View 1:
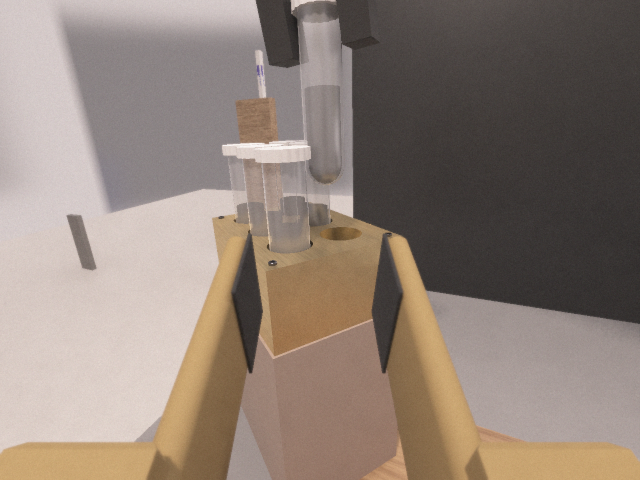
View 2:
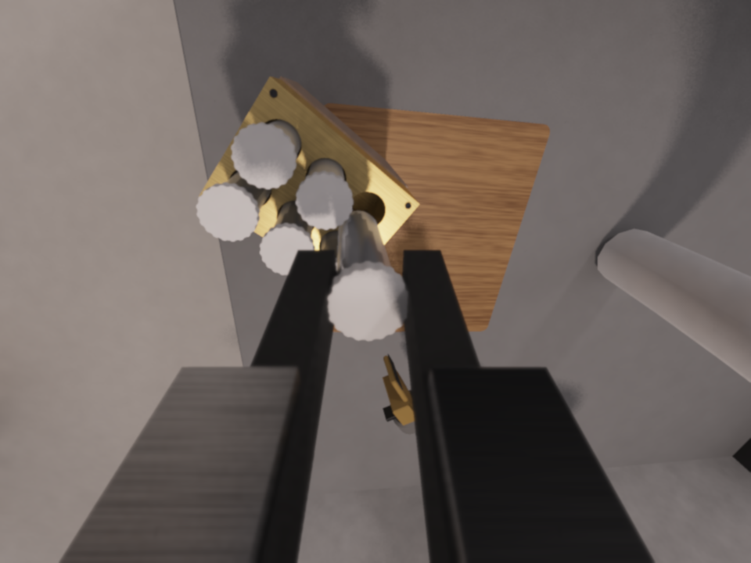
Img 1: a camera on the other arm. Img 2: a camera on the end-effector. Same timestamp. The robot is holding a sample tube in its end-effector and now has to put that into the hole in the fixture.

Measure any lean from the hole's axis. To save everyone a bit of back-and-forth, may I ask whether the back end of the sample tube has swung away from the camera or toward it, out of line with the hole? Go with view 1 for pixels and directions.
Away

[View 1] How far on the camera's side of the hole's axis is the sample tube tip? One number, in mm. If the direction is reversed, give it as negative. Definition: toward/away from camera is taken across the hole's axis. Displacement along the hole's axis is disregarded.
-3.0

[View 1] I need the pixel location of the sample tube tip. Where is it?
(326, 184)

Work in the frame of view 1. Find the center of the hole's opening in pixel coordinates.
(340, 233)

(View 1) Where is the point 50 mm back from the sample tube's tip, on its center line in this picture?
(322, 87)

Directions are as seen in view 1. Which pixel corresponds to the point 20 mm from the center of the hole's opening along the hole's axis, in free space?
(339, 199)

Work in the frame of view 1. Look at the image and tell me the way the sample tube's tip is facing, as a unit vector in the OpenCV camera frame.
[0.05, 0.97, 0.26]

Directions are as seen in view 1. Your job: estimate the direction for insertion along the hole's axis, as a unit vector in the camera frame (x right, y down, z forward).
[0.04, 0.95, 0.32]

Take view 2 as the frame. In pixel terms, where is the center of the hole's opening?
(367, 210)

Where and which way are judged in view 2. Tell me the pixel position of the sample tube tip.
(357, 225)

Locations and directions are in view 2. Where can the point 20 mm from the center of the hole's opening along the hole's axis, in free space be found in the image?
(370, 221)

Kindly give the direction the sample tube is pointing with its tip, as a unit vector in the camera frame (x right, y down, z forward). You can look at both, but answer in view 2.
[-0.09, -0.44, 0.89]

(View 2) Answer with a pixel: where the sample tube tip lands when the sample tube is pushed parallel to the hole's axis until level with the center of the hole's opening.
(354, 210)

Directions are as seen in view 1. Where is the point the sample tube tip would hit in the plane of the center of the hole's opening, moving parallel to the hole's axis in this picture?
(327, 232)
